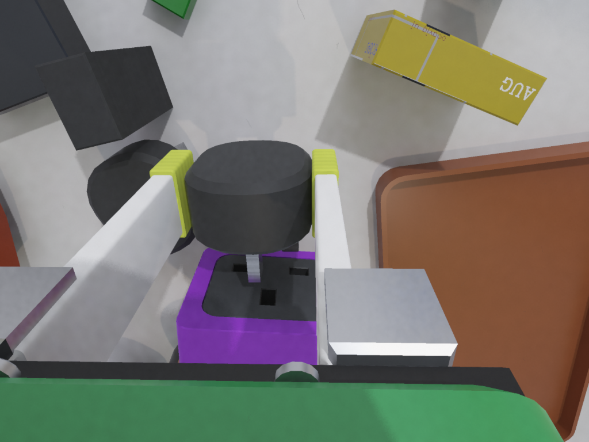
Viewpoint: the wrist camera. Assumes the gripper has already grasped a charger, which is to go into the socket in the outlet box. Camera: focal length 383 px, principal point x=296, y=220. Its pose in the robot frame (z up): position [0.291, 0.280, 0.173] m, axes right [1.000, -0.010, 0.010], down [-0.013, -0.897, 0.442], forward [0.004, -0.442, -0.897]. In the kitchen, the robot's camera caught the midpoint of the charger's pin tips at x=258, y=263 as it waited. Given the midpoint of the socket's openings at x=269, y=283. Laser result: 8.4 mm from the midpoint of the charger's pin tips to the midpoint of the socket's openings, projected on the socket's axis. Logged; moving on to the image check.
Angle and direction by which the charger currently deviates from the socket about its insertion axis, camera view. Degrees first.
2° clockwise
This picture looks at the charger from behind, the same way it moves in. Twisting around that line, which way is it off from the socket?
Clockwise.
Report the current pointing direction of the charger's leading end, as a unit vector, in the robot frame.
[0.01, -1.00, -0.03]
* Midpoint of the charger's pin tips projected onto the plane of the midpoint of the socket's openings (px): x=258, y=283
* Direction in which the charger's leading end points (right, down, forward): [0.02, 0.88, 0.47]
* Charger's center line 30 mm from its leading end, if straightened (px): x=261, y=185
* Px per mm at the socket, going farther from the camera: 1.6
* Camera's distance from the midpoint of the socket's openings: 14.3 cm
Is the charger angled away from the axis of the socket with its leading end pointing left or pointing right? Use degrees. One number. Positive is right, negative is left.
5
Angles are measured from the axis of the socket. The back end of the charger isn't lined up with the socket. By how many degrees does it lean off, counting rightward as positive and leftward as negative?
-5°
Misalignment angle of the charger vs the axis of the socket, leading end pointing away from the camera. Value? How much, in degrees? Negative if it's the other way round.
2
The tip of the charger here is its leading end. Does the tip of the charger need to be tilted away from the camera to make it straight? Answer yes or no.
no
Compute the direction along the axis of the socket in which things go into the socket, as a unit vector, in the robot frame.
[-0.08, -1.00, 0.00]
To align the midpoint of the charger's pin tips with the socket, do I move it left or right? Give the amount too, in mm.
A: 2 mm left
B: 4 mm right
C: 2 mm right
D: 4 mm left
B
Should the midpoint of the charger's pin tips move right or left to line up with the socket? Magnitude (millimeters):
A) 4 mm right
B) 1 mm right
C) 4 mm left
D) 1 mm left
A
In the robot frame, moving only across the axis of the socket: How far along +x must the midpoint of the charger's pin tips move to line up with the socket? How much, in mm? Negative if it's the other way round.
4
